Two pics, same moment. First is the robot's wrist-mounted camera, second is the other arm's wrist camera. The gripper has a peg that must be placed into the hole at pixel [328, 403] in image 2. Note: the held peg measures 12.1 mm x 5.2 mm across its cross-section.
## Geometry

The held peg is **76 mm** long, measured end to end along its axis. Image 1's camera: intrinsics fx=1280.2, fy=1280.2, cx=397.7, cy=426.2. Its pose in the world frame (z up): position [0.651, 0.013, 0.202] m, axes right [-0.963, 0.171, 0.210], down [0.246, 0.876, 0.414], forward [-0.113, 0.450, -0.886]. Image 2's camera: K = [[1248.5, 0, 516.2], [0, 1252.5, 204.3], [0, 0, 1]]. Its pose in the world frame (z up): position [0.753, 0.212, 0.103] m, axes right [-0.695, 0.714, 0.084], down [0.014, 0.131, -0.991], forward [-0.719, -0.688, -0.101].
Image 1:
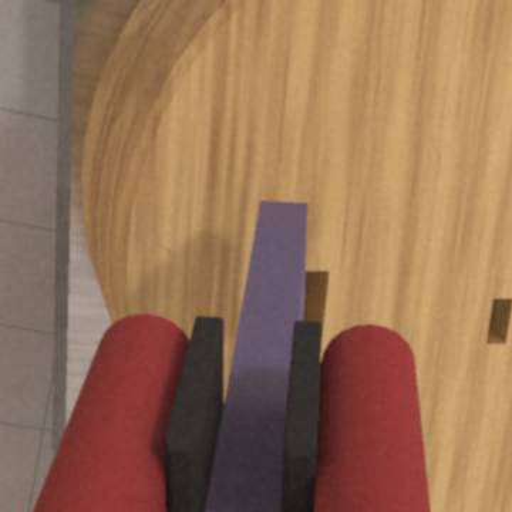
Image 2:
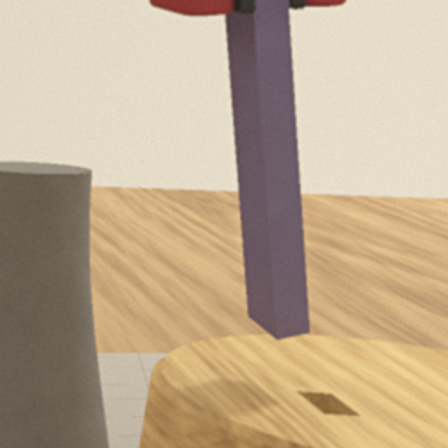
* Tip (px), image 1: (283, 253)
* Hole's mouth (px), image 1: (302, 319)
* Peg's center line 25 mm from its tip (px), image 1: (271, 349)
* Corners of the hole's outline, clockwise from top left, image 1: (284, 270), (329, 271), (319, 366), (275, 366)
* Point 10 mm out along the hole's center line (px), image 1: (323, 348)
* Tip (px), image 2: (278, 324)
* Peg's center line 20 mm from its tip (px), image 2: (269, 196)
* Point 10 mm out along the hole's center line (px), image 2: (339, 336)
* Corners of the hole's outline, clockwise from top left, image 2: (295, 391), (331, 393), (361, 416), (324, 414)
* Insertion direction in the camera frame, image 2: [-0.18, 0.98, 0.05]
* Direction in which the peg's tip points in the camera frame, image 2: [0.02, 0.97, 0.26]
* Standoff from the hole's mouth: 9 mm
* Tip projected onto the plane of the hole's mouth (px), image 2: (268, 381)
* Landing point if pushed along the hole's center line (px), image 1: (265, 230)
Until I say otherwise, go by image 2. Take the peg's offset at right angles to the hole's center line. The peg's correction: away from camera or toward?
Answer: Toward the camera.
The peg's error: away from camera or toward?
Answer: Away from the camera.
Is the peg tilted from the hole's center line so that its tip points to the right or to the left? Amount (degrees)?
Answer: Right, 13°
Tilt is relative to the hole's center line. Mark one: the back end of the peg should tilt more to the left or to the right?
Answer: right
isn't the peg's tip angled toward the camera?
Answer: no
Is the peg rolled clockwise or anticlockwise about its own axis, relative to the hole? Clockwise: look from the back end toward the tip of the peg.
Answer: Anticlockwise
